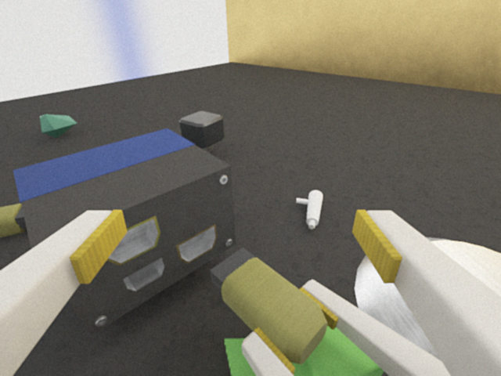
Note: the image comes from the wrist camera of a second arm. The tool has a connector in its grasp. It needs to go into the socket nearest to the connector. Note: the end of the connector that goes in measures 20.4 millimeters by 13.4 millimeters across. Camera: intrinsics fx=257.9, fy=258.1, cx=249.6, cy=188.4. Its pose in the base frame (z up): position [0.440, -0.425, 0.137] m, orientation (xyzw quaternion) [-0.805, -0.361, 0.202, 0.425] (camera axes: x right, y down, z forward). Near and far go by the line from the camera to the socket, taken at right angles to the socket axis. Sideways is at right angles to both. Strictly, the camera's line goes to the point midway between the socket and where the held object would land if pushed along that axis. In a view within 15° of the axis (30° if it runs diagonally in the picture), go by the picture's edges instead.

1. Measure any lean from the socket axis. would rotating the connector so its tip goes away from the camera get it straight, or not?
no

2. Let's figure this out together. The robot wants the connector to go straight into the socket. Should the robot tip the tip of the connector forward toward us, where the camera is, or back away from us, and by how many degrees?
Forward toward us, 1.5 degrees.

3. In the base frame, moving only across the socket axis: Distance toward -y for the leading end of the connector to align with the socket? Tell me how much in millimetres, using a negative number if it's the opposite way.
+4.5

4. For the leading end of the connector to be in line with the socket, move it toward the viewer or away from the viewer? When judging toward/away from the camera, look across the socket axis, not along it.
Toward

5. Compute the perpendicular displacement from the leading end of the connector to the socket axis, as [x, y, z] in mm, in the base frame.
[0.0, -4.5, 3.9]

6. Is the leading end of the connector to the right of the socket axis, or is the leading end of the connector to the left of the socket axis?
Right

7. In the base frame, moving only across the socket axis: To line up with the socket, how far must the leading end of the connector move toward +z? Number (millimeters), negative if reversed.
+3.9

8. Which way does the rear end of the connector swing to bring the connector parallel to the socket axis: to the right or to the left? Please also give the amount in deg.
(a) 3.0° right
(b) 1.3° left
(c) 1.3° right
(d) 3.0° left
d

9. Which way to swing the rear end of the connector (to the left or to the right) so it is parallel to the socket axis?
Left

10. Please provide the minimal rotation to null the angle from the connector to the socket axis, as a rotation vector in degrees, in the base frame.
[0, 3, -2]

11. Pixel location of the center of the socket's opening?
(198, 245)

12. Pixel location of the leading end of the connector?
(228, 267)

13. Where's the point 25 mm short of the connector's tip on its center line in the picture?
(264, 299)

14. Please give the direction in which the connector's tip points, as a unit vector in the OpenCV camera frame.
[-0.68, -0.36, 0.64]

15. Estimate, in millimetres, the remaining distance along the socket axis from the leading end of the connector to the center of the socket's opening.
19.2 mm

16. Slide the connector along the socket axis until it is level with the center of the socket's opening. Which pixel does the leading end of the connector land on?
(206, 246)

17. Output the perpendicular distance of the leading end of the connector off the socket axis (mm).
5.9 mm

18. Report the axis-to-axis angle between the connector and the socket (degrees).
3.3°
